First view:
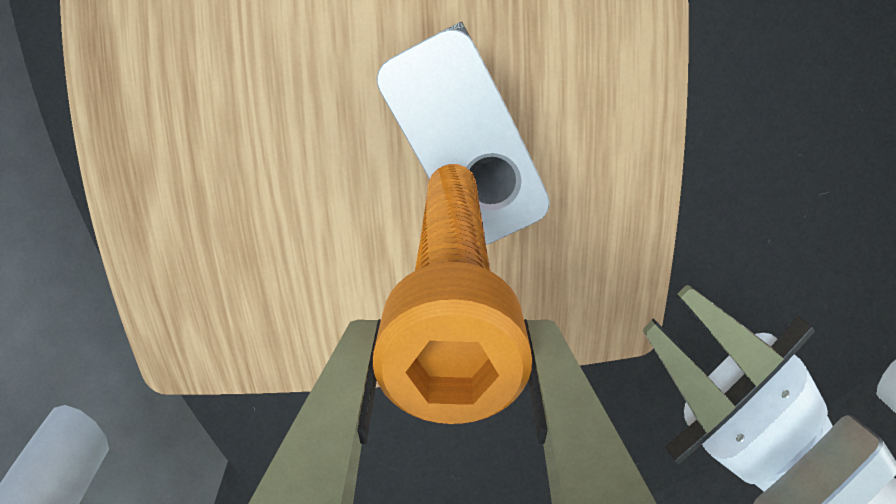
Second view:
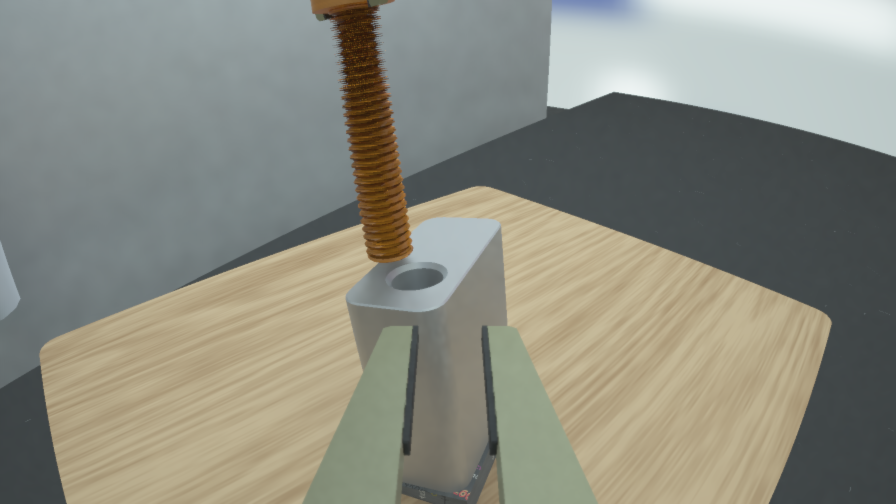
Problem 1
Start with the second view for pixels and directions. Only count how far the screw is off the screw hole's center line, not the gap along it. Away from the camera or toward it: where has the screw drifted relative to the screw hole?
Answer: Away from it
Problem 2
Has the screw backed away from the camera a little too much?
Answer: Yes
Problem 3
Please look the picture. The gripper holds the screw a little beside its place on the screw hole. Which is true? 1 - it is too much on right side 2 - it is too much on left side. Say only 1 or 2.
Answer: 2
